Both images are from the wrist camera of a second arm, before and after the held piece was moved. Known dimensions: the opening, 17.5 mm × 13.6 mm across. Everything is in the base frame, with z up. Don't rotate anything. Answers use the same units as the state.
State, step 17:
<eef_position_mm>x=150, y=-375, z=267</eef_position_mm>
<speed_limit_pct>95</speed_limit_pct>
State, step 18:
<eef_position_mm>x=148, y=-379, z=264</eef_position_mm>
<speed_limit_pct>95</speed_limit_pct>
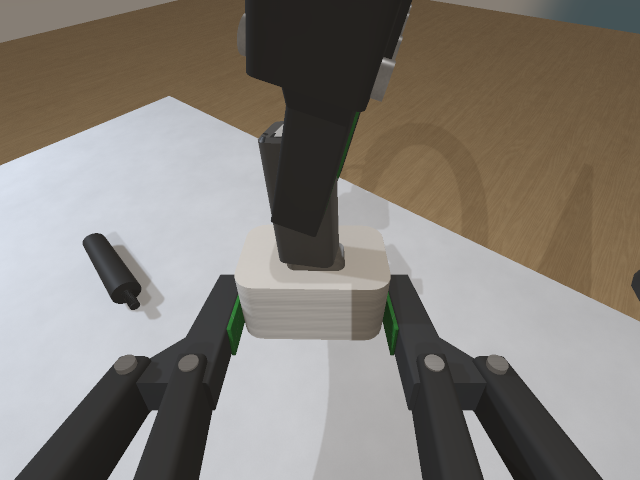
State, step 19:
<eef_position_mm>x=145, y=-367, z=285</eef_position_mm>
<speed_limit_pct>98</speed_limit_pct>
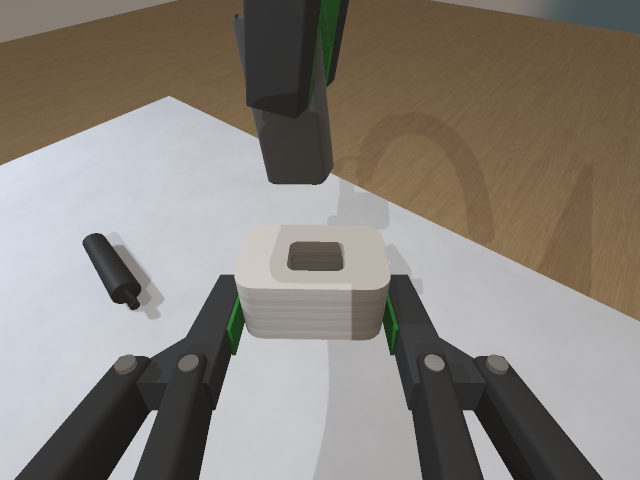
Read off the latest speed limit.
98%

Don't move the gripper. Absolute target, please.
x=145, y=-367, z=285

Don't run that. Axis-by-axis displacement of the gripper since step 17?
x=-5, y=8, z=18
